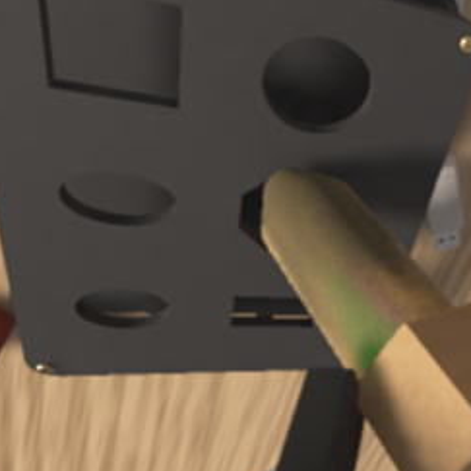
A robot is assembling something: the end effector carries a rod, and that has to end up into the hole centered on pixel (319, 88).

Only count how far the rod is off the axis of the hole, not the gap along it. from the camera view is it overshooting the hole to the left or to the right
to the left
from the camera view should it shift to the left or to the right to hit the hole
to the right
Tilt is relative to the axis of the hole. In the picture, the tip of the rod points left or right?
left
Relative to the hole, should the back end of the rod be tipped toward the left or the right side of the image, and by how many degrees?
Toward the left side, 22 degrees
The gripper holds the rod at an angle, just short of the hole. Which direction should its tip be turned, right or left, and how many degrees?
Right, 22 degrees
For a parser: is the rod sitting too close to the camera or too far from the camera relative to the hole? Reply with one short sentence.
It is too far from the camera.
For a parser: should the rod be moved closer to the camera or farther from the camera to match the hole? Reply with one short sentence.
It should be moved closer to the camera.
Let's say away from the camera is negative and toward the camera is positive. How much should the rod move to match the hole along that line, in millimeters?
+30.3 mm
